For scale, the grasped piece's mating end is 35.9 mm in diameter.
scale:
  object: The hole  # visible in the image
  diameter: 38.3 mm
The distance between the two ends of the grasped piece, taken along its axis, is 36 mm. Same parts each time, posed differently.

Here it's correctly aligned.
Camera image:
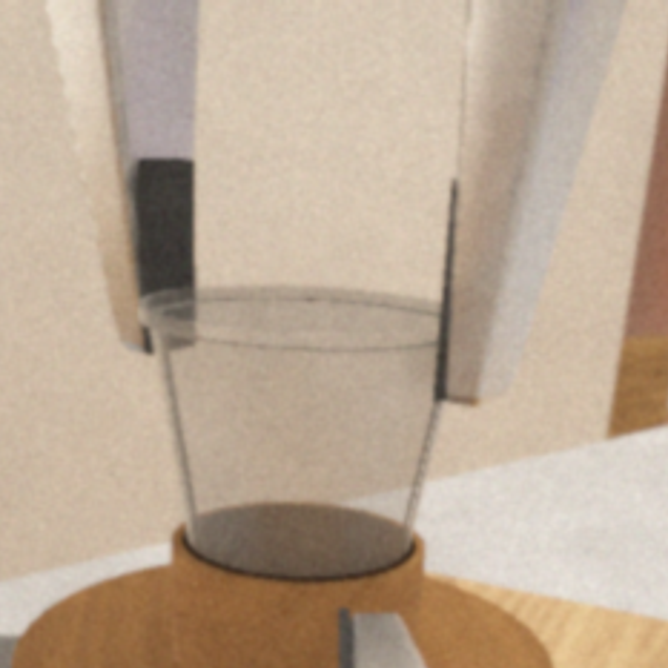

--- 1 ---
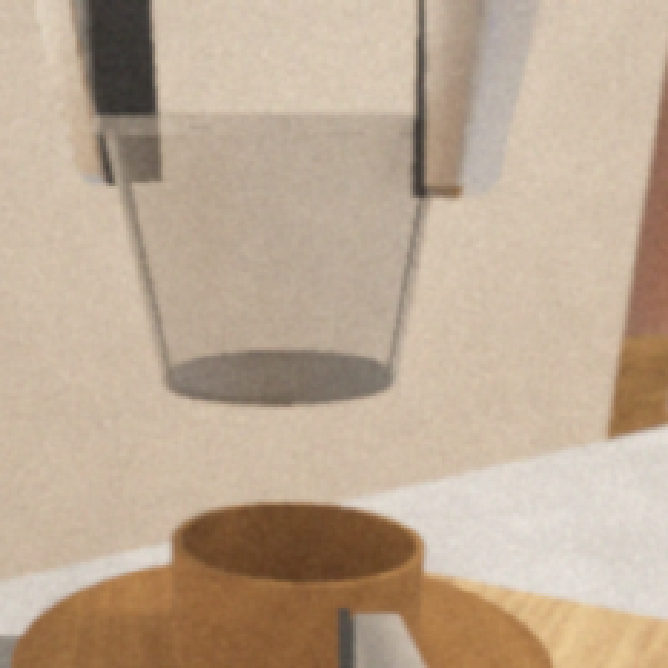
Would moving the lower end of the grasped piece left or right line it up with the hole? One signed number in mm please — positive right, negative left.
4
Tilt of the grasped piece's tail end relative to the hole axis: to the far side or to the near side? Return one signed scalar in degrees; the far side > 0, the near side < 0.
-1
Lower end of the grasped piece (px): (279,377)

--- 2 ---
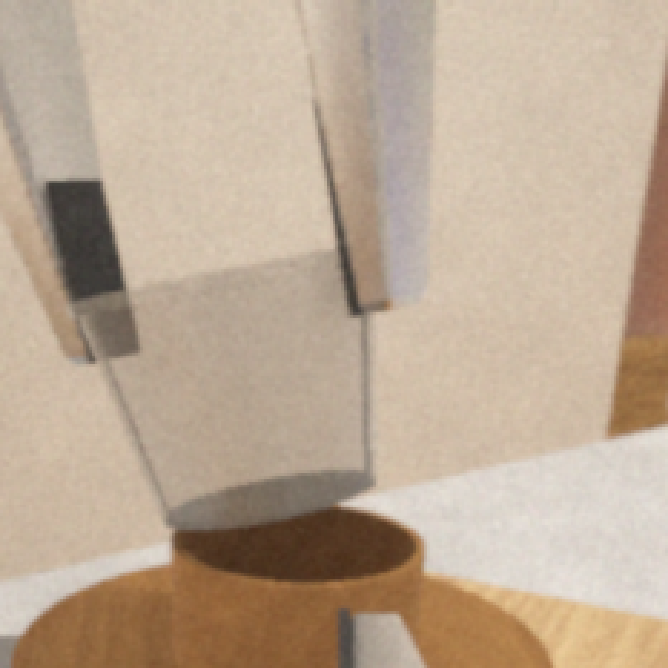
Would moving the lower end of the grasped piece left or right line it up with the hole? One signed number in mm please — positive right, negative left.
5
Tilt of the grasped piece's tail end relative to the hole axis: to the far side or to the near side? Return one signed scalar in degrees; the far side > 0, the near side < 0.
7
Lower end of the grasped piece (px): (269,500)

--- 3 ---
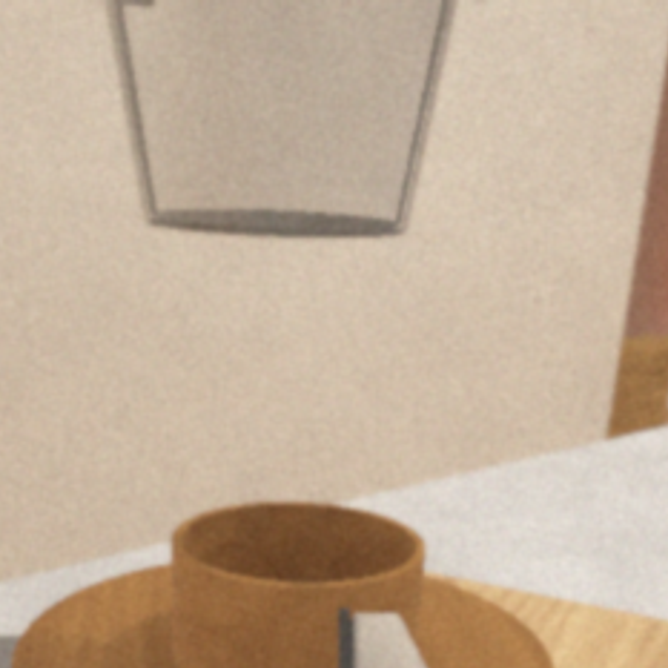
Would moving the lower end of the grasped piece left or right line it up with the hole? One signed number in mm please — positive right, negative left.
5
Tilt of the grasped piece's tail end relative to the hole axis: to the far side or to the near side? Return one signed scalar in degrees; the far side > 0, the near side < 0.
0
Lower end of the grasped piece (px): (275,225)

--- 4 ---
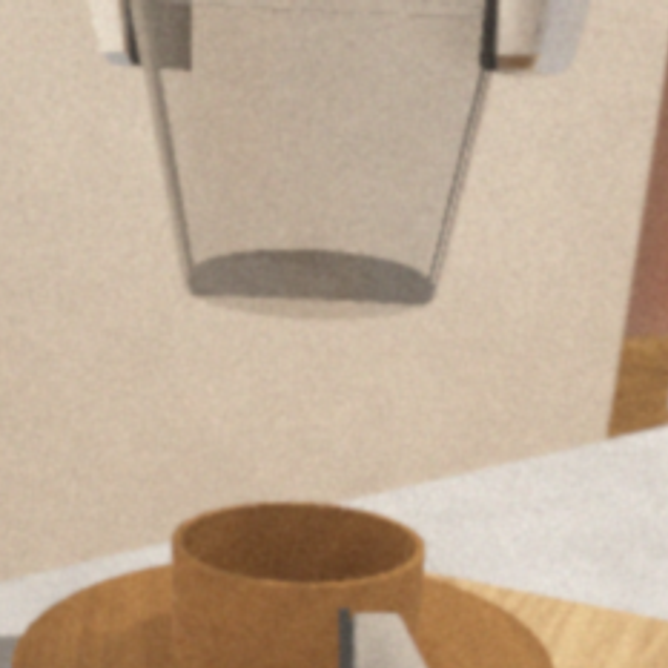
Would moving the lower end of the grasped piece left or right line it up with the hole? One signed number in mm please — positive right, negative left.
0
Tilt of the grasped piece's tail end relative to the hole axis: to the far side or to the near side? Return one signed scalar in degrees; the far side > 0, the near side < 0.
-7
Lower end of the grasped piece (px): (309,283)
